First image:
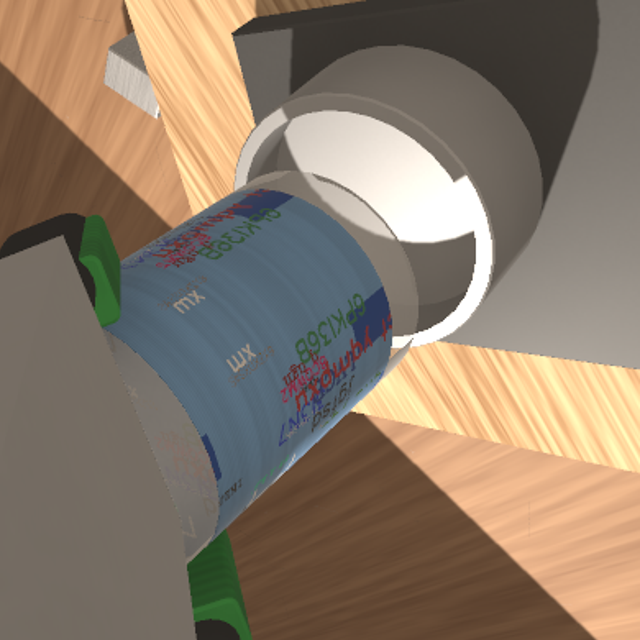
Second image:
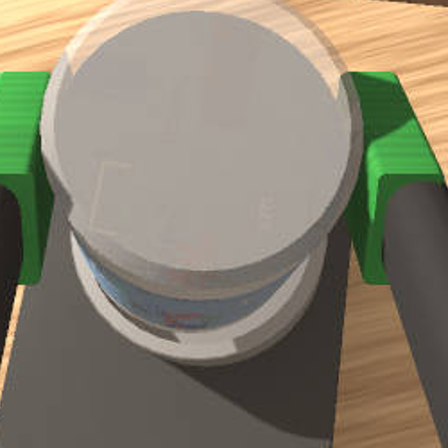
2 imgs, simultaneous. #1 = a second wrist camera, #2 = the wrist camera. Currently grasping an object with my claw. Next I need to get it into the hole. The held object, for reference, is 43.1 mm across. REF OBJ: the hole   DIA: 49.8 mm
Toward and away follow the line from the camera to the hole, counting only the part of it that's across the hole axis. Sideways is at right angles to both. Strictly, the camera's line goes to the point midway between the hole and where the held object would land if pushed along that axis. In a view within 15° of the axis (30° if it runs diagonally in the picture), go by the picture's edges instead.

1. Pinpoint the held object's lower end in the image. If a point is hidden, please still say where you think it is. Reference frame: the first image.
(315, 279)
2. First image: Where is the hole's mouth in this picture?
(351, 232)
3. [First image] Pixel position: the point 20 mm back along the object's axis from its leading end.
(249, 329)
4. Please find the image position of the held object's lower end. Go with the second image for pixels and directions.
(189, 221)
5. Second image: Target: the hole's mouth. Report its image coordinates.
(196, 224)
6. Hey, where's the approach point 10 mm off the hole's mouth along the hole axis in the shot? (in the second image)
(192, 214)
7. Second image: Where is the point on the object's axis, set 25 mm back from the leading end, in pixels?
(192, 194)
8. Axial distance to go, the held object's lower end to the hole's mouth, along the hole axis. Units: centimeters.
1.77 cm
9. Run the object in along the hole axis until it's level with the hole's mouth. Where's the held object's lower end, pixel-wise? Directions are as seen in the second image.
(196, 237)
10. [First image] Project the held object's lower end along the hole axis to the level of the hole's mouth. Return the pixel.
(363, 230)
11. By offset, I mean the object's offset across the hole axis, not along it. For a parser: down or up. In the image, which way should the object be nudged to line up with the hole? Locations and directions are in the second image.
up
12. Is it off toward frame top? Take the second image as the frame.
No
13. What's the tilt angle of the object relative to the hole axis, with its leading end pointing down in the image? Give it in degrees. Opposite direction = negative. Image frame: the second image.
0
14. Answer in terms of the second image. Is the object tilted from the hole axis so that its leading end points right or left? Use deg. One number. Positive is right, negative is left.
-7
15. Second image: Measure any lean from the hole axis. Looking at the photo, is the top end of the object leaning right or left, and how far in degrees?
Right, 7°
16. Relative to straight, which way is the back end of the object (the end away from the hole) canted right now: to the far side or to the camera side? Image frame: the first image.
Camera side
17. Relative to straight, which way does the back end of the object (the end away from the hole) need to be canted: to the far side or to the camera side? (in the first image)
Far side
